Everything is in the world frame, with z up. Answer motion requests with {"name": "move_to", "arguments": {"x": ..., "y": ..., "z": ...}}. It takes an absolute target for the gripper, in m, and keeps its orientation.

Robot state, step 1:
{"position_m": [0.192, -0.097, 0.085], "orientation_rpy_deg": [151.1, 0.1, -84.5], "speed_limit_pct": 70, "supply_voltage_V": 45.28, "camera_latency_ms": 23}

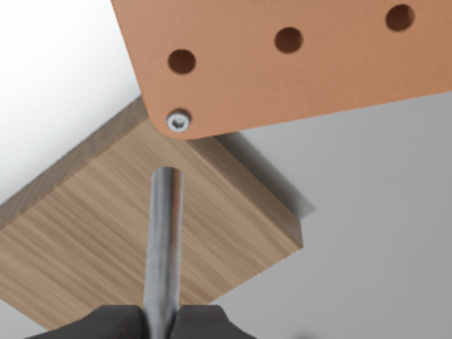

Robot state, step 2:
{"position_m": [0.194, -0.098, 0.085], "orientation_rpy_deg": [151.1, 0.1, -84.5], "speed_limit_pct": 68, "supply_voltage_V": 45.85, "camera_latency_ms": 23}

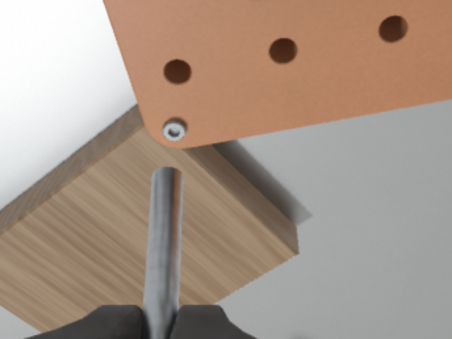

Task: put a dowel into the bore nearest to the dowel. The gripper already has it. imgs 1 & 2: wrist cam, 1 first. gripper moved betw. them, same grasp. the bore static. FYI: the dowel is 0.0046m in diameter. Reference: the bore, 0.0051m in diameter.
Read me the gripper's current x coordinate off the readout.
0.194
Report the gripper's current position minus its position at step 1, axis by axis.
[0.002, -0.001, 0.000]
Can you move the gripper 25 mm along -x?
{"name": "move_to", "arguments": {"x": 0.169, "y": -0.098, "z": 0.085}}
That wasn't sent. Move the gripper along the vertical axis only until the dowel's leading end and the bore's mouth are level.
{"name": "move_to", "arguments": {"x": 0.194, "y": -0.098, "z": 0.048}}
